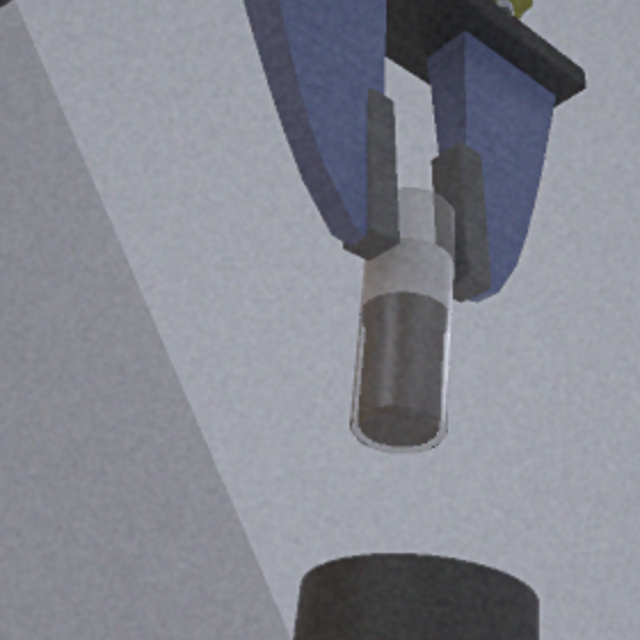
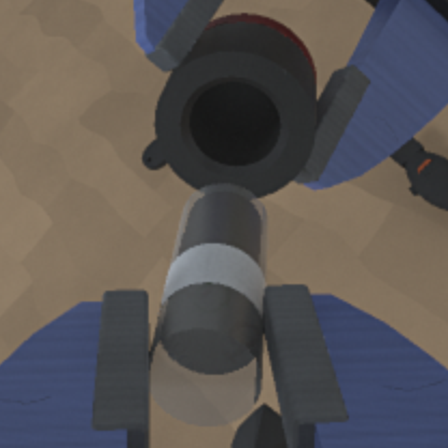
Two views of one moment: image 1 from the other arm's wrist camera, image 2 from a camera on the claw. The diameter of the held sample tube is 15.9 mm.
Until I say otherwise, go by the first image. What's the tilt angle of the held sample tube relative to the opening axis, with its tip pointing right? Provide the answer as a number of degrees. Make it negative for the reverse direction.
1
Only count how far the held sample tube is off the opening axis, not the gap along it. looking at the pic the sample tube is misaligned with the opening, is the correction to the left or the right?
to the right
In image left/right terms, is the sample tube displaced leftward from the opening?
Yes
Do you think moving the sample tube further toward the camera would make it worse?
No
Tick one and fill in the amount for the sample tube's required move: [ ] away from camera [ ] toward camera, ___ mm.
Toward camera, 4 mm
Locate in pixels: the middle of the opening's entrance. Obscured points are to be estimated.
(418, 598)
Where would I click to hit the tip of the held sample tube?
(398, 434)
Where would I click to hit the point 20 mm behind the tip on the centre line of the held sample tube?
(404, 330)
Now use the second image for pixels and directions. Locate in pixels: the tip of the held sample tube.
(225, 220)
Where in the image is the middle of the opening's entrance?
(234, 127)
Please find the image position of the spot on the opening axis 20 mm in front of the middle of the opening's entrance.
(224, 169)
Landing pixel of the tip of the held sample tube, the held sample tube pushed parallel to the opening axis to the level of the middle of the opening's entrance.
(238, 155)
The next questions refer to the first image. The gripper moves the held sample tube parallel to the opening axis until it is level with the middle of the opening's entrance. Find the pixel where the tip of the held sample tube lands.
(383, 604)
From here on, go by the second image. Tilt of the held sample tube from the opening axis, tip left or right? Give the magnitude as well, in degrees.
2° left
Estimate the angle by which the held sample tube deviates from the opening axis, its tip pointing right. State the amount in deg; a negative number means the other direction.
-2
